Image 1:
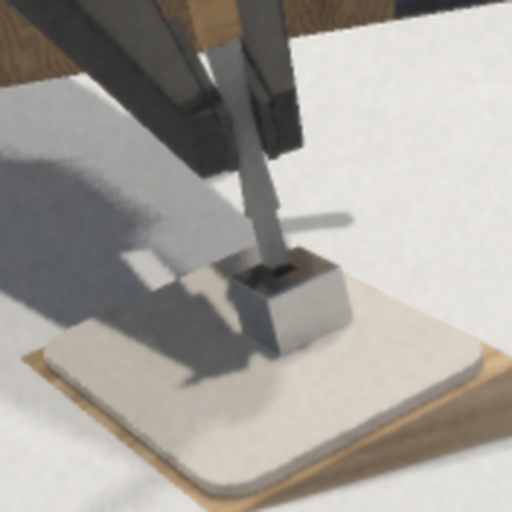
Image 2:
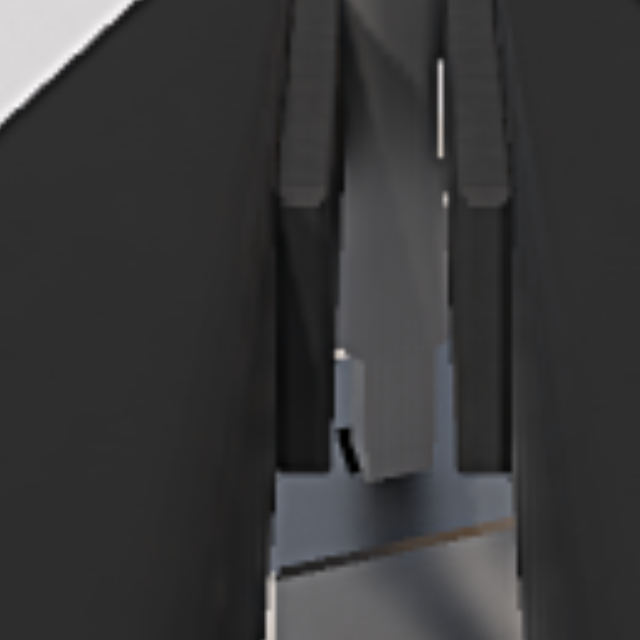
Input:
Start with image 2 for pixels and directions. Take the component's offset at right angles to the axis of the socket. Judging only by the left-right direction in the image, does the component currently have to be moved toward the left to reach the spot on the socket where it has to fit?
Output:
Yes
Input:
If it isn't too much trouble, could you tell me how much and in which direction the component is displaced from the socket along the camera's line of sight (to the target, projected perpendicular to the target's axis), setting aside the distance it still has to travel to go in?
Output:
2 mm toward the camera
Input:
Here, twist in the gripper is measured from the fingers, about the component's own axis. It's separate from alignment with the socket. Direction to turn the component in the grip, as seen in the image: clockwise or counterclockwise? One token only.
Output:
clockwise
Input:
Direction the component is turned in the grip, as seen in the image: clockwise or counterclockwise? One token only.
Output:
counterclockwise
